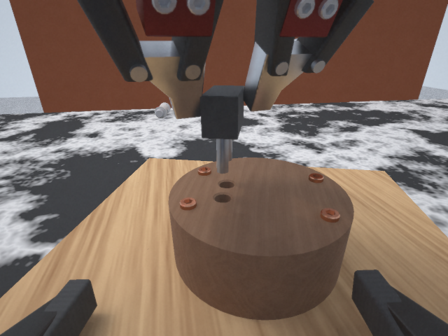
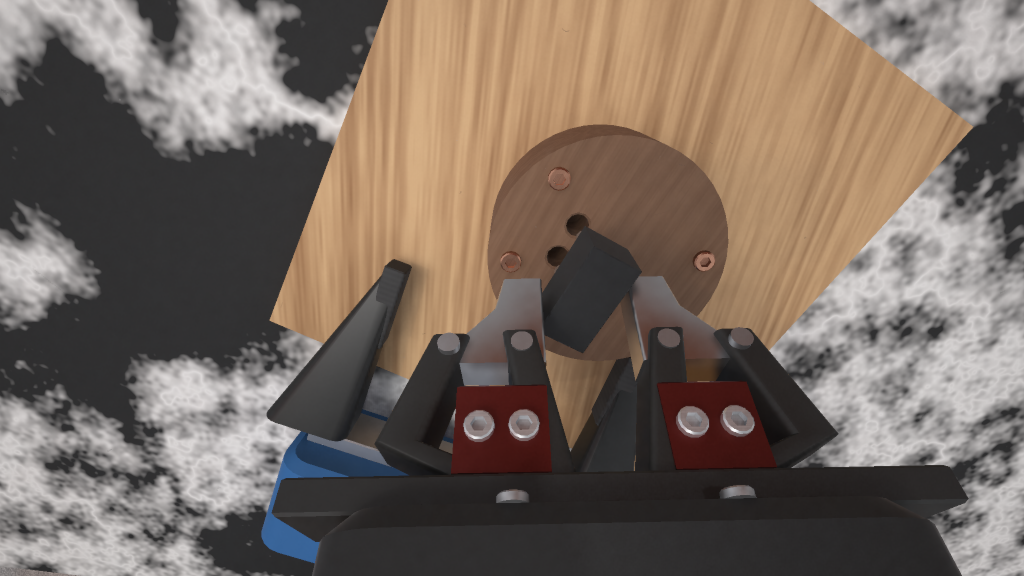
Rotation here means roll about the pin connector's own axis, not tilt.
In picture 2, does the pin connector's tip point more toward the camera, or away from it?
Away
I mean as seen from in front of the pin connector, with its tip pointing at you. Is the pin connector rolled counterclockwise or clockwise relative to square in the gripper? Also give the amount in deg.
30° counterclockwise
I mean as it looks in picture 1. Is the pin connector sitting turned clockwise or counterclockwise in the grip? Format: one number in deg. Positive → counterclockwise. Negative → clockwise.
-30
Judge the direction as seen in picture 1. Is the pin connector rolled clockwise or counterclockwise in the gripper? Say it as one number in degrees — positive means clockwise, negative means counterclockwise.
30
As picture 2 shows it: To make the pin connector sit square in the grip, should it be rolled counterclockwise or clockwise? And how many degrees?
30° counterclockwise
